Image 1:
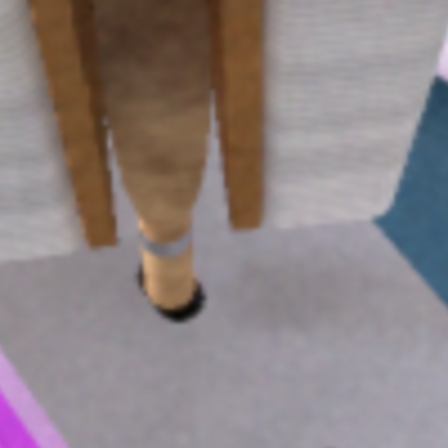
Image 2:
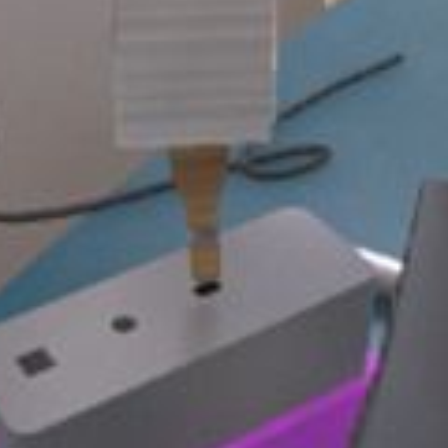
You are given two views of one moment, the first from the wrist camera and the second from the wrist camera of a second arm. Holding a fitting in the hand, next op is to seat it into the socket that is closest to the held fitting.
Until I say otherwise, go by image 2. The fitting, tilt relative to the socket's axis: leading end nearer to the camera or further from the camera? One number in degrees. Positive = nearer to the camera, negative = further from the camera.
-1

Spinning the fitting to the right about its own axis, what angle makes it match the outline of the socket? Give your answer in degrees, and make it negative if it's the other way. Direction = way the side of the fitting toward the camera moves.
29

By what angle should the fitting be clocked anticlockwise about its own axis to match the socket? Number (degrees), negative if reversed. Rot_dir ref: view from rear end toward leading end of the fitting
29

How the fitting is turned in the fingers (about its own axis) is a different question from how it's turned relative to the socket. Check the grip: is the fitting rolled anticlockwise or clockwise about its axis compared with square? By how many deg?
0°

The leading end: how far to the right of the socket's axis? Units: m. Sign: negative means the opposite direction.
-0.0001

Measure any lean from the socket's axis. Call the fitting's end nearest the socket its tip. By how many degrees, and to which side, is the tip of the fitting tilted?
2° to the right

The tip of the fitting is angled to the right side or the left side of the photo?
It is angled to the right side.

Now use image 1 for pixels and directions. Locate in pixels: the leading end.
(168, 273)

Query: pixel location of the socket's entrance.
(171, 287)

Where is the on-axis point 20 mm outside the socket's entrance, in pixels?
(150, 128)

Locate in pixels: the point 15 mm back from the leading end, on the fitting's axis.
(159, 163)

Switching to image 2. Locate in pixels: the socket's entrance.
(207, 288)

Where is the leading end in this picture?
(206, 276)

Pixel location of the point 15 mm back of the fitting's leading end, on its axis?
(201, 198)

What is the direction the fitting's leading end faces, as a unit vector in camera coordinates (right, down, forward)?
[0.01, 0.79, 0.61]

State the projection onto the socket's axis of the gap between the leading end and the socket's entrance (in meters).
0.0024

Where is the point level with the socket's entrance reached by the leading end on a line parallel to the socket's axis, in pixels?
(206, 288)

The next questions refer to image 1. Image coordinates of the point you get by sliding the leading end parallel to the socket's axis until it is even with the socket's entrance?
(170, 289)
